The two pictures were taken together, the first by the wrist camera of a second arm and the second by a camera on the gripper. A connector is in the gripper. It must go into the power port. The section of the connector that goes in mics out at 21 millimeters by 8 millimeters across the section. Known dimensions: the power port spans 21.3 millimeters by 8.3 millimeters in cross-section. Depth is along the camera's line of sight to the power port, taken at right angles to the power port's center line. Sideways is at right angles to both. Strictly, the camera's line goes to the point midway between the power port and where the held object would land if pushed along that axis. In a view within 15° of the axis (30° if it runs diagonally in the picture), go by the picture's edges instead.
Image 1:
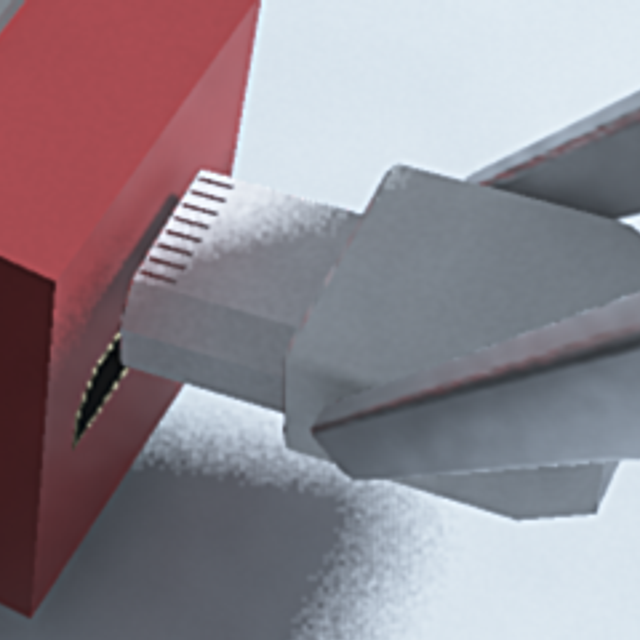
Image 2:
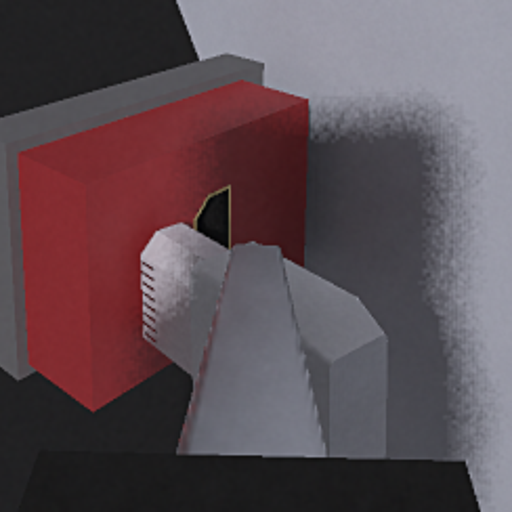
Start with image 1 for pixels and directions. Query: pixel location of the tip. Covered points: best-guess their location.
[166, 255]
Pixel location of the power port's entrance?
[129, 342]
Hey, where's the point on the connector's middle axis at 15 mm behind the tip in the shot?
[318, 298]
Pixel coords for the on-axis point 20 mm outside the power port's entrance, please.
[312, 426]
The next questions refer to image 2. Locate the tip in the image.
[162, 288]
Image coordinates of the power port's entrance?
[212, 250]
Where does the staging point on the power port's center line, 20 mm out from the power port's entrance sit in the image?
[298, 291]
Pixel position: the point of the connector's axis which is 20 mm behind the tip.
[237, 340]
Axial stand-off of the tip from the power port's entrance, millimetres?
2.7 mm
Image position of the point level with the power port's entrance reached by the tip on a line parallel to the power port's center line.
[151, 282]
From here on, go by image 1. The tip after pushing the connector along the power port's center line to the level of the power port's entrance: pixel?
[141, 243]
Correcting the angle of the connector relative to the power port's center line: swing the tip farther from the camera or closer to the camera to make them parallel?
Closer
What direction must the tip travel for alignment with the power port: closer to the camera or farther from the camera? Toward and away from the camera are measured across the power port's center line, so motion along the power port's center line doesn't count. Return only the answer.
Farther
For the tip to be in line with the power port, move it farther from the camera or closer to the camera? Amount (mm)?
11.6 mm farther
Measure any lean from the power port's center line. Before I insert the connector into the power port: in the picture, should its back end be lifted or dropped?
Dropped
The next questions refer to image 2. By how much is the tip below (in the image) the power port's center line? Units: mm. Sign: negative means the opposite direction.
9.3
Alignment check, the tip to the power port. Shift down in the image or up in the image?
Up
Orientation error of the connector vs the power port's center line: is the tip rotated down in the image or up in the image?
Up
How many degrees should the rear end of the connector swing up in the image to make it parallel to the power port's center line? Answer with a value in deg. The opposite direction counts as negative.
3
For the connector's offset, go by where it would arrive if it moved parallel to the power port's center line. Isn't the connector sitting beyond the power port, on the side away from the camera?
No
